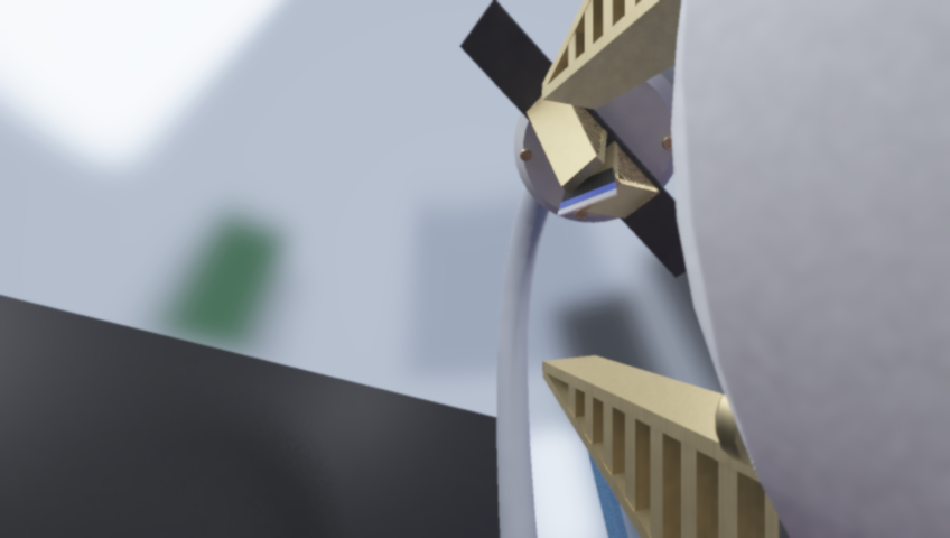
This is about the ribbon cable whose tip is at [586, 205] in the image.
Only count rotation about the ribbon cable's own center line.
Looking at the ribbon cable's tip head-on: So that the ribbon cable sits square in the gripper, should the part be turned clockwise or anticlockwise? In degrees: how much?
20° anticlockwise
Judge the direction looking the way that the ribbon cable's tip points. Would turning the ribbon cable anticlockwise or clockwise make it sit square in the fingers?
clockwise
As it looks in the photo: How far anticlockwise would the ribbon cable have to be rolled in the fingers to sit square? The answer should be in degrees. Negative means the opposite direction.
20
